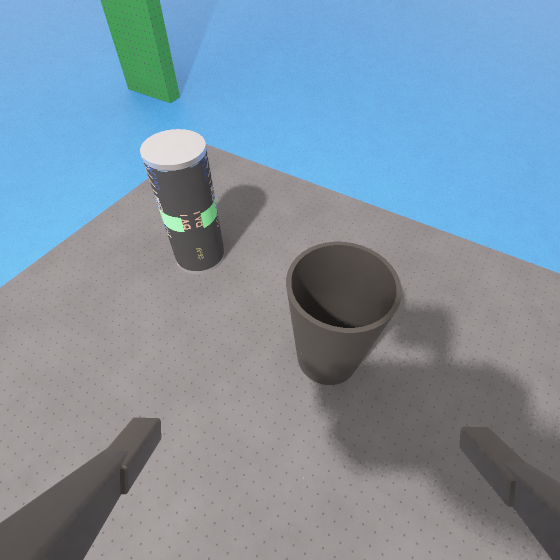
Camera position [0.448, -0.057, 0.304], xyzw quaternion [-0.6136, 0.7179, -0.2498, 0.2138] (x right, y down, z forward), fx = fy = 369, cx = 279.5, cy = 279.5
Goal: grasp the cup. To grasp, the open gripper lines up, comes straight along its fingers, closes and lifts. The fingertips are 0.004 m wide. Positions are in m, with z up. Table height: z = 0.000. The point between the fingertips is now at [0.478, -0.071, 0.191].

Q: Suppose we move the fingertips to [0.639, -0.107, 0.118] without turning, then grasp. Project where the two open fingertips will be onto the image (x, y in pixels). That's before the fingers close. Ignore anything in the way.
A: [247, 226] and [367, 228]

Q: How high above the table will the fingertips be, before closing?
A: 0.118 m

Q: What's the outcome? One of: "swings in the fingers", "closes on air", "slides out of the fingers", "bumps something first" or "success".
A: closes on air
